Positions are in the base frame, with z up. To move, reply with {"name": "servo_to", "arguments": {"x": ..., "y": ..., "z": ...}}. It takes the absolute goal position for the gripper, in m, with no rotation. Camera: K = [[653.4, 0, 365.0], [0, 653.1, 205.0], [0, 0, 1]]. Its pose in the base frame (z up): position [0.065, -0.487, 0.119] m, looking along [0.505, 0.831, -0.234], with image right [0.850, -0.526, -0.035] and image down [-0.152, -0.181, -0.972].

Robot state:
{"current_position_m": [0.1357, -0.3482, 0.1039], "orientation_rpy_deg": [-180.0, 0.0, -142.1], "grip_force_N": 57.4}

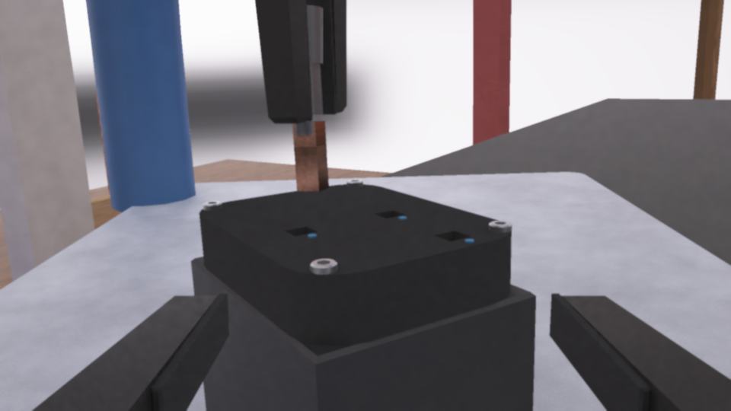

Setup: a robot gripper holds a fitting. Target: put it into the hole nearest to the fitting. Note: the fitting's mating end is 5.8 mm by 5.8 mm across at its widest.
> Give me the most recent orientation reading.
[-180.0, 0.0, -142.1]

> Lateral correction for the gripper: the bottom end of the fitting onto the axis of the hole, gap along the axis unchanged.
{"name": "servo_to", "arguments": {"x": 0.1317, "y": -0.3485, "z": 0.1039}}

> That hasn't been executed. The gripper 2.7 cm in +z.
{"name": "servo_to", "arguments": {"x": 0.1357, "y": -0.3482, "z": 0.1309}}
